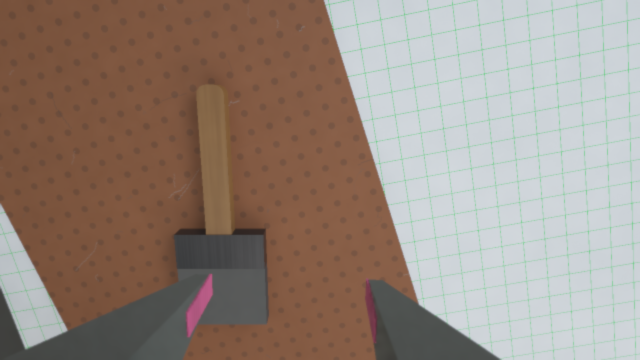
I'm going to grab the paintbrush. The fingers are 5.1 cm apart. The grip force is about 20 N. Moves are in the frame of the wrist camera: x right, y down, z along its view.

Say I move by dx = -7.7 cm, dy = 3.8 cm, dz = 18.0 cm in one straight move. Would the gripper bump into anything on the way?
Yes

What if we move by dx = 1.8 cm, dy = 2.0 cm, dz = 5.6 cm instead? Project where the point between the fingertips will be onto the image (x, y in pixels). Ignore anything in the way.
[336, 297]

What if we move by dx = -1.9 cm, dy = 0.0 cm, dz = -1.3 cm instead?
[223, 297]

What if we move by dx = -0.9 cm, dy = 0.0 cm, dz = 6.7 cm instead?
[280, 251]

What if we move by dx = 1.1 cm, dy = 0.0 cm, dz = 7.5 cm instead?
[321, 248]
